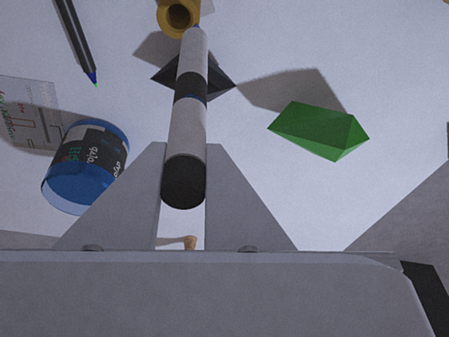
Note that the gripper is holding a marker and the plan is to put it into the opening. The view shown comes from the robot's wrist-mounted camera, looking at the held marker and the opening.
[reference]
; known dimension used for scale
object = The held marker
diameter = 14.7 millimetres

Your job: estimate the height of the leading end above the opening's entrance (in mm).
9 mm
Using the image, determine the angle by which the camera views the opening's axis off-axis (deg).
22.3°
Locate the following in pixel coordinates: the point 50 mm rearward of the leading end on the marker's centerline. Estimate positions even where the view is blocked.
[193, 65]
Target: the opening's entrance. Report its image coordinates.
[178, 18]
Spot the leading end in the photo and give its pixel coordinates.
[196, 24]
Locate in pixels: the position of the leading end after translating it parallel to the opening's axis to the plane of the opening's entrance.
[196, 18]
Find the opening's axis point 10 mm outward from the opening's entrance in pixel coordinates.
[176, 24]
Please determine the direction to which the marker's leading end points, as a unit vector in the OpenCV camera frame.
[-0.03, -0.73, 0.69]
